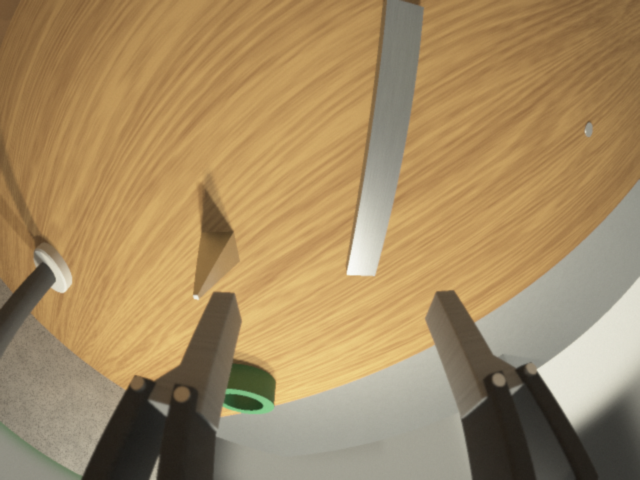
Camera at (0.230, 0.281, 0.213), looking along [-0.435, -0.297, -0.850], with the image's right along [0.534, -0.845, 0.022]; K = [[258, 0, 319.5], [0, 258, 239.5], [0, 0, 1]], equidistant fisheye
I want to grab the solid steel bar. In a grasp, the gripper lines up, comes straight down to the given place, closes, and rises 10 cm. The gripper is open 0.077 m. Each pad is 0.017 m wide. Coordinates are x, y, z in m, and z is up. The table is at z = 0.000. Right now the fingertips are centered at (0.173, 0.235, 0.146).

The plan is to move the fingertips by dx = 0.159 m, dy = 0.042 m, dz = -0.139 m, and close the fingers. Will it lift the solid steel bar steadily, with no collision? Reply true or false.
false

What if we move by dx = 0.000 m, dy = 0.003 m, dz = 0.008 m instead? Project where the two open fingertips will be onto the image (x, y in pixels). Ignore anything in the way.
(226, 320) and (431, 318)

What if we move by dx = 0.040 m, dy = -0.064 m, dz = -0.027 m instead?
(409, 264) and (519, 261)

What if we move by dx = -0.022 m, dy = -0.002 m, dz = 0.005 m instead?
(225, 346) and (400, 347)

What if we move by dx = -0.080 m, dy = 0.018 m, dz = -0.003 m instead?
(173, 363) and (297, 376)
